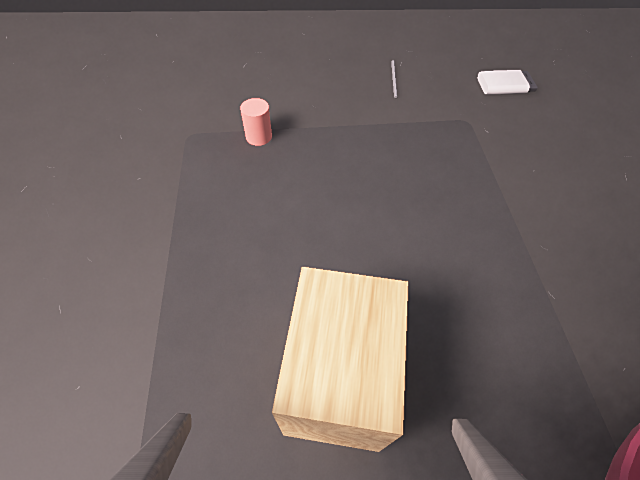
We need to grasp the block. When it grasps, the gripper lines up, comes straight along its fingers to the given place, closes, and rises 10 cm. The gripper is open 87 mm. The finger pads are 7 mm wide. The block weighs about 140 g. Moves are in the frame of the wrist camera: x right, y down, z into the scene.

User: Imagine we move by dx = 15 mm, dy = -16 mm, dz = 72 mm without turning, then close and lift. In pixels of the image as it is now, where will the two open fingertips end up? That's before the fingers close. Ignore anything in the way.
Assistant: (265, 325) and (434, 328)

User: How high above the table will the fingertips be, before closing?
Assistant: 42 mm

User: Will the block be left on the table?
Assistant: No

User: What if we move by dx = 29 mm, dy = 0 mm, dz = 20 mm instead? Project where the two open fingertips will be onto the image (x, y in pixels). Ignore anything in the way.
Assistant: (283, 396) and (509, 400)
